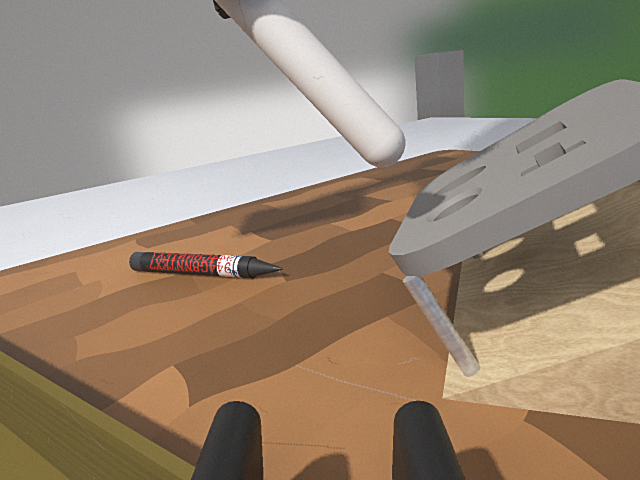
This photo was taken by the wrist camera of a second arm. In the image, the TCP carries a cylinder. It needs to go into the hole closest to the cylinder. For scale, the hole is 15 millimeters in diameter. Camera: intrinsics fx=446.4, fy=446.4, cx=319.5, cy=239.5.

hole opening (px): [453, 204]
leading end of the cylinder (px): [397, 160]
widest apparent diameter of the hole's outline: 53 px
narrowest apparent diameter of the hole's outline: 11 px
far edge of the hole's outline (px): [450, 200]
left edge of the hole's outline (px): [430, 218]
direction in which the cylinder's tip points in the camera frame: [0.69, 0.72, 0.07]
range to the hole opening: 13.6 cm
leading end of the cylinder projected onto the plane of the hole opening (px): [434, 218]
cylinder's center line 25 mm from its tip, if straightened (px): [349, 84]
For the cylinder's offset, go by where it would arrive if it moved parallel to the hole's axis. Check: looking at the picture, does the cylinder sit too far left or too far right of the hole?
Too far left
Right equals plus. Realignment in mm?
7 mm
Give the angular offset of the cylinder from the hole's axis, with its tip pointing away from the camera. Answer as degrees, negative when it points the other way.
-1
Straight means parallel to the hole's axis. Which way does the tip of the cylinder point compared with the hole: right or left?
Right
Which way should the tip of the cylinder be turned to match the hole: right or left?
Left
